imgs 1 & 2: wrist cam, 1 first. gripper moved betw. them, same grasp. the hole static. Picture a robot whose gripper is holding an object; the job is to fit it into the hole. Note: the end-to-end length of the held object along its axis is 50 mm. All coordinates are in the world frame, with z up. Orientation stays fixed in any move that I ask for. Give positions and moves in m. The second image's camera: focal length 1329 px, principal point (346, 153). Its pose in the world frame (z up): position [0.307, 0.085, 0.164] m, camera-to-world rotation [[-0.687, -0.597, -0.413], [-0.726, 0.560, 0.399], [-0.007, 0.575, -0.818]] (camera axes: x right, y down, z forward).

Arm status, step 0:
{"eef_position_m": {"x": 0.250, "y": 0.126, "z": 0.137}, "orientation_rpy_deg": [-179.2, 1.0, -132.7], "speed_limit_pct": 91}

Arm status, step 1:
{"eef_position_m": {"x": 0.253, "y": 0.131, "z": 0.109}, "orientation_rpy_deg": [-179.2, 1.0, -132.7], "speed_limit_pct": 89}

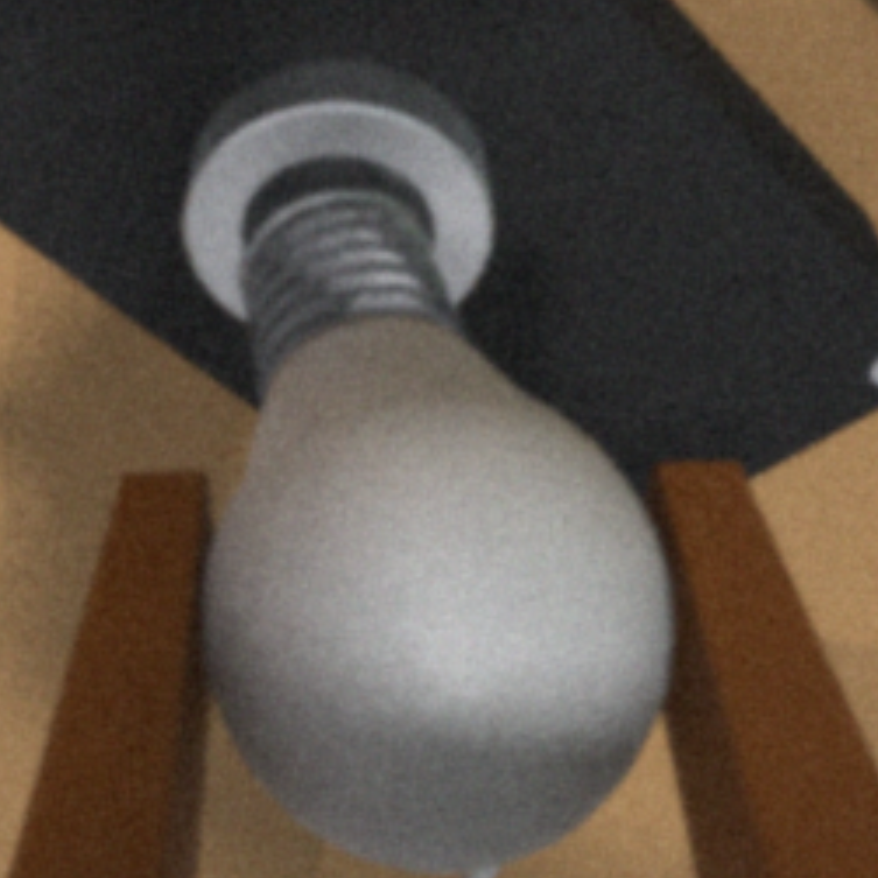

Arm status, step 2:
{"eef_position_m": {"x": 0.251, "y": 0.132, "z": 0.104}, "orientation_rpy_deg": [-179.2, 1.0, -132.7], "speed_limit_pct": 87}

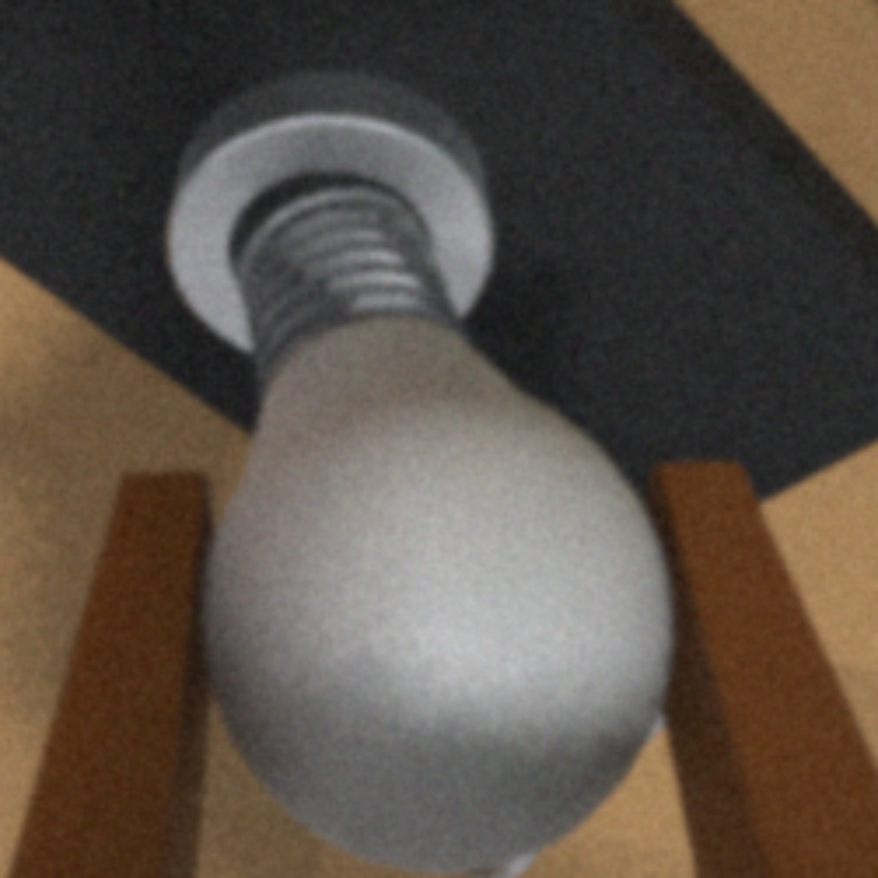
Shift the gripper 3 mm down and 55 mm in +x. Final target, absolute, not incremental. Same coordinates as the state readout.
{"x": 0.306, "y": 0.132, "z": 0.101}

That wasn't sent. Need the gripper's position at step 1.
{"x": 0.253, "y": 0.131, "z": 0.109}

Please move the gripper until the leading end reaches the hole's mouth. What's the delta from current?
{"x": -0.002, "y": 0.002, "z": -0.004}
